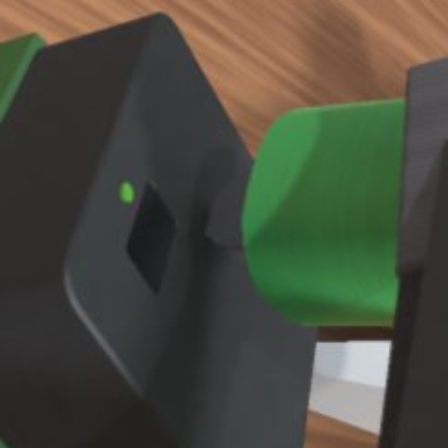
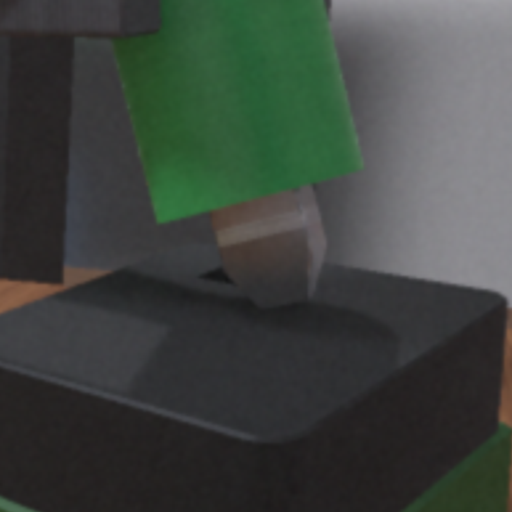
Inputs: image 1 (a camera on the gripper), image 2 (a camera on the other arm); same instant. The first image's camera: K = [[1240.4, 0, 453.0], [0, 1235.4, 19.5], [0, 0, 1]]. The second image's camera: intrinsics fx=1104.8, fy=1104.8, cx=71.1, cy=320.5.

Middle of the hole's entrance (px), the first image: (153, 236)
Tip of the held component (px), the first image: (218, 220)
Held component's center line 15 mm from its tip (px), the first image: (323, 215)
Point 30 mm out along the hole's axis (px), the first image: (415, 167)
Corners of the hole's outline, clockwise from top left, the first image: (149, 177), (178, 224), (158, 298), (125, 250)
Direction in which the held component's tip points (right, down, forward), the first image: [-0.88, 0.11, 0.46]
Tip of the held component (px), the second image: (286, 302)
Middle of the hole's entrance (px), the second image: (247, 276)
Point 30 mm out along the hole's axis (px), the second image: (247, 41)
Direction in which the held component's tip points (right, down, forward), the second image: [0.26, 0.96, 0.07]
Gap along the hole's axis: 1.2 mm
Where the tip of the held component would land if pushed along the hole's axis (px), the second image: (286, 311)
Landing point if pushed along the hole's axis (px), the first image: (210, 222)

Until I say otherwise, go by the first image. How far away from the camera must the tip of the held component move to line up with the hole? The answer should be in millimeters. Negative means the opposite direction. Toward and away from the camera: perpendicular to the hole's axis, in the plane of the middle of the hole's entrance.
-15.1

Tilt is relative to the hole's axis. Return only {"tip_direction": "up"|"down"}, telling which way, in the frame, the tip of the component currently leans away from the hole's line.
{"tip_direction": "up"}

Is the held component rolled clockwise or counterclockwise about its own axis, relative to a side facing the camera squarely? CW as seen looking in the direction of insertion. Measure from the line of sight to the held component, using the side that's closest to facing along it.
Clockwise

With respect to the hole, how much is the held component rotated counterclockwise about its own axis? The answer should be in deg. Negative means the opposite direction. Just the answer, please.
17

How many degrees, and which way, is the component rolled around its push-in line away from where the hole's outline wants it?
17° counterclockwise.

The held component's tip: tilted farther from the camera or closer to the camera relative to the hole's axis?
Farther

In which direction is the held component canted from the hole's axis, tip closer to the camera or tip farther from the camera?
Farther
